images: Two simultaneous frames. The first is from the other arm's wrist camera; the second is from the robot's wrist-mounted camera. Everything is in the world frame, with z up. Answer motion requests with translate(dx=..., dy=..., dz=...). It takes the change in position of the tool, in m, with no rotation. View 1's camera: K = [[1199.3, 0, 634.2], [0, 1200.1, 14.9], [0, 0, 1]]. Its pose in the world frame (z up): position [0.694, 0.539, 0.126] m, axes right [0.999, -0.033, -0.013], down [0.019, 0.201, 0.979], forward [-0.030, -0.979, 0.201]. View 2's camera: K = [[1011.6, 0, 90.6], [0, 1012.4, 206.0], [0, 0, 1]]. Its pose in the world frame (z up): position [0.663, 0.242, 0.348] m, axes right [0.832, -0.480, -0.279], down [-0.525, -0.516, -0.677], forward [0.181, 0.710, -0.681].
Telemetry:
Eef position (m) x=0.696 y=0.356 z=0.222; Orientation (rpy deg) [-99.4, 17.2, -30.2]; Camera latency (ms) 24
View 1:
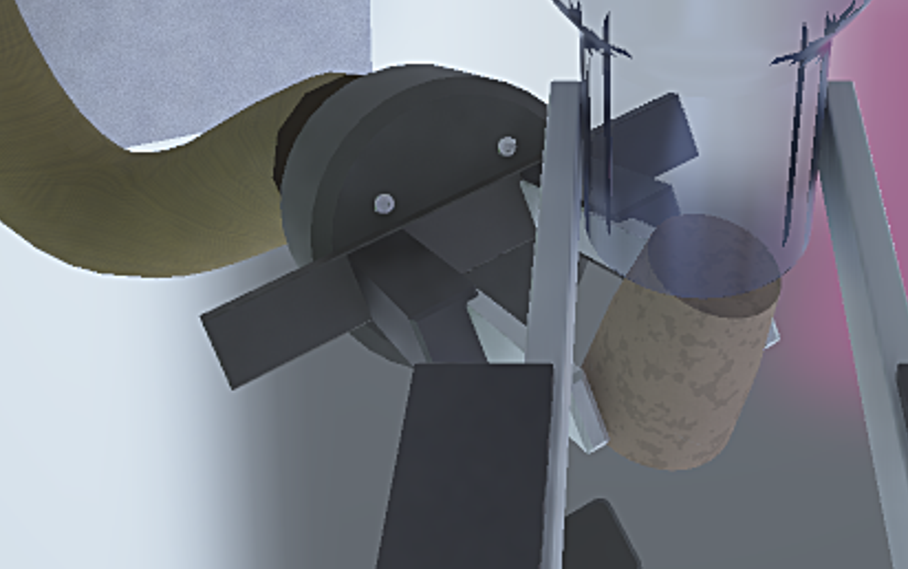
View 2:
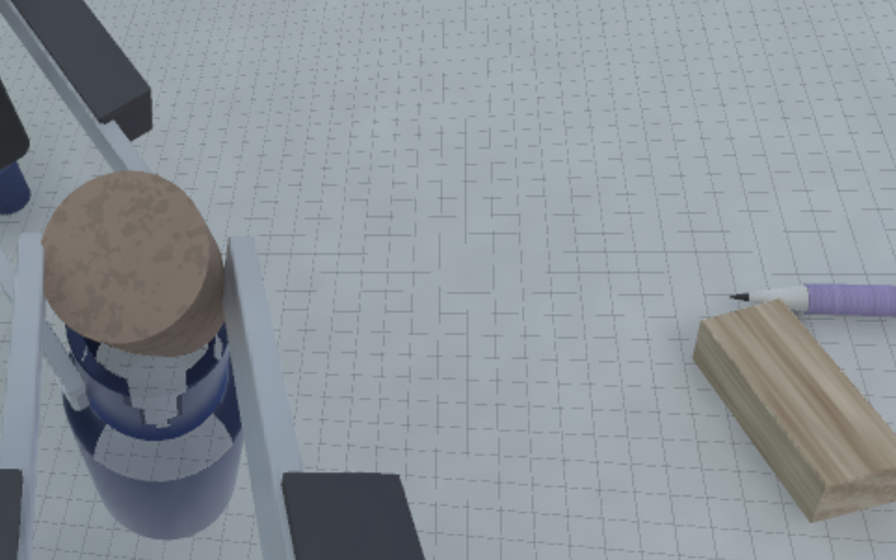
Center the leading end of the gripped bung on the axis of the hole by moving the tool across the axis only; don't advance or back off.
translate(dx=-0.003, dy=0.004, dz=0.001)
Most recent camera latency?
24 ms
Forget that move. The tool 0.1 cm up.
translate(dx=0.000, dy=0.000, dz=0.001)
